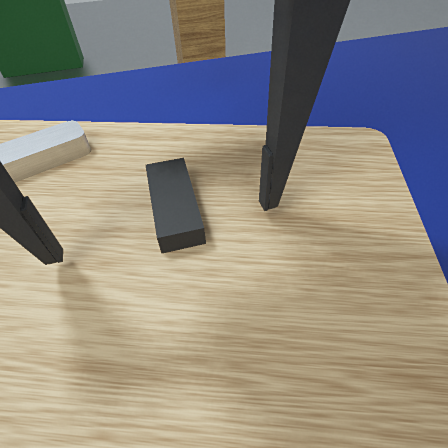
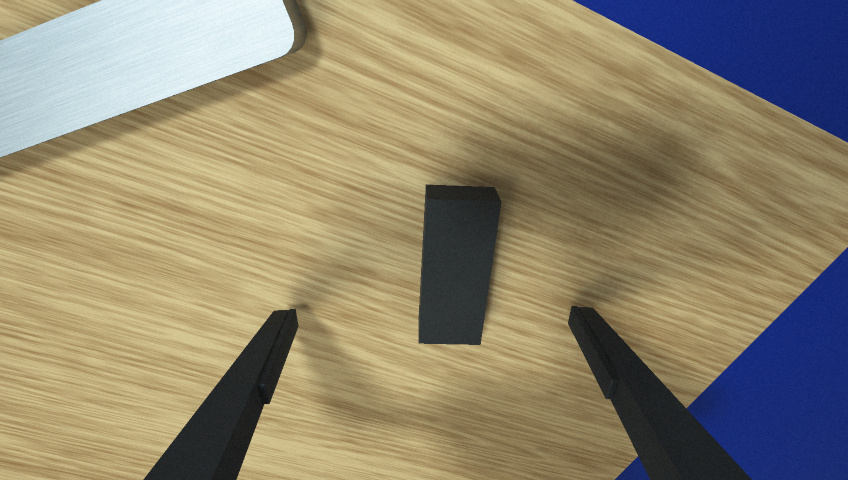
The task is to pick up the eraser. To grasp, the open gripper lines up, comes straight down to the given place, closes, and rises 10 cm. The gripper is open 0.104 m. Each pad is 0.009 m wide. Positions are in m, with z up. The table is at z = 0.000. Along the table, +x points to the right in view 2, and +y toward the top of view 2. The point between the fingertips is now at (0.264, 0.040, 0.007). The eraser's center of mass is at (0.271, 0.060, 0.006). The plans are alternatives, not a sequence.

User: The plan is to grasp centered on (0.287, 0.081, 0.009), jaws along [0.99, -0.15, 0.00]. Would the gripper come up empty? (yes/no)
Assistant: no

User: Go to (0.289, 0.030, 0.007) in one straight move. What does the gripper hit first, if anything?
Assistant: Nothing

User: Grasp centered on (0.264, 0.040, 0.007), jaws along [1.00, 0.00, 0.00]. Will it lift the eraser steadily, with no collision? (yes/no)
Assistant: yes
